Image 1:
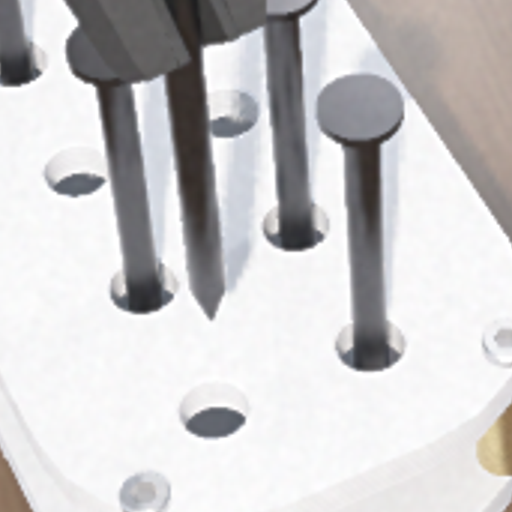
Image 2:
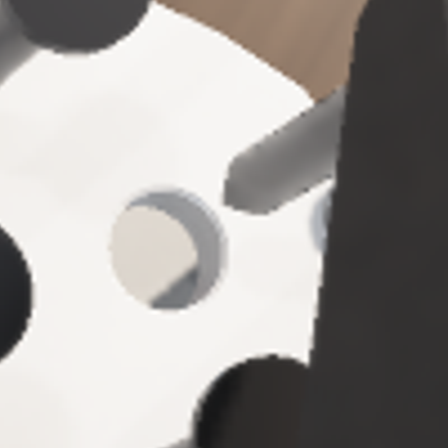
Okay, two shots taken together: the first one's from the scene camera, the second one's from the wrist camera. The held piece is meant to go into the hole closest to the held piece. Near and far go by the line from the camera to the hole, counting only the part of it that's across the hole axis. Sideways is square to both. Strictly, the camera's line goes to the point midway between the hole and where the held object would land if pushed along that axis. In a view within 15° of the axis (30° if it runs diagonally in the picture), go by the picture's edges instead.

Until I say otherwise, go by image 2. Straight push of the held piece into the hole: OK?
Yes. It's lined up and straight, so guide it straight in.
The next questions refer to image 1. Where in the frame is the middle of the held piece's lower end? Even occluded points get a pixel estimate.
(211, 320)
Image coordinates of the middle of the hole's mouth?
(213, 407)
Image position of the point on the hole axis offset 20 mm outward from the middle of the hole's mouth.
(195, 256)
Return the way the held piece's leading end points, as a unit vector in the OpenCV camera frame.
[0.01, 0.61, 0.79]
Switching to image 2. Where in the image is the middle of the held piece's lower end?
(225, 202)
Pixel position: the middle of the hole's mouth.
(167, 250)
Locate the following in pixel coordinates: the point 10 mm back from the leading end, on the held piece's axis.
(298, 156)
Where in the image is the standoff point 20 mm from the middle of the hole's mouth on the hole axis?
(307, 165)
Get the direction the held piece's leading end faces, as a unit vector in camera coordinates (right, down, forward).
[-0.27, 0.34, 0.90]
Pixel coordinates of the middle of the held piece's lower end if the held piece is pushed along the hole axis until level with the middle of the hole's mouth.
(151, 247)
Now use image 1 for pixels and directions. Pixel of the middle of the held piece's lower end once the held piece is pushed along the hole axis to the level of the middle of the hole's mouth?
(221, 402)
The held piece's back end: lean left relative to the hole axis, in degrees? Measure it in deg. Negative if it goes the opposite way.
0
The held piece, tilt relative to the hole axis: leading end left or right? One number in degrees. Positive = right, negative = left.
0
